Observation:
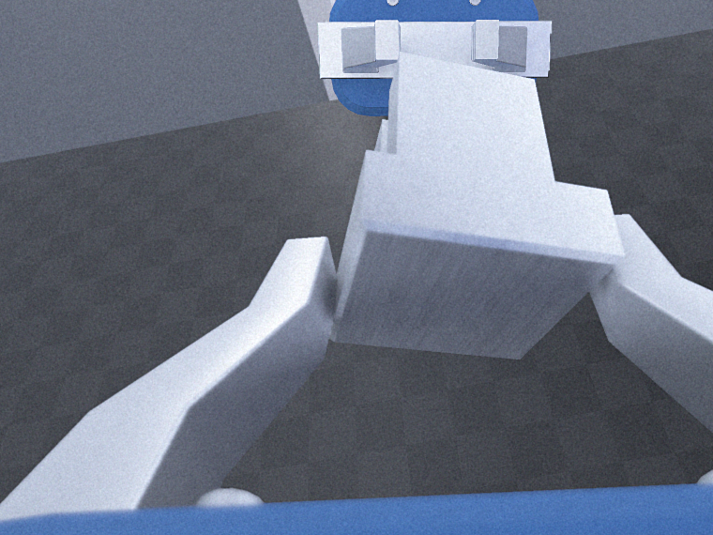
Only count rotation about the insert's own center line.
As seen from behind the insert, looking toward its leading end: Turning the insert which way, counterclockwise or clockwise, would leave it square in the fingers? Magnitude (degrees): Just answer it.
Counterclockwise, 19.4°
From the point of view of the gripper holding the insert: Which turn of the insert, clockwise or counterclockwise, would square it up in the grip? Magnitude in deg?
Counterclockwise, 19.4°
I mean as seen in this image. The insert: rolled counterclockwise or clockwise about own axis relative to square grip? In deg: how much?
Clockwise, 19.4°
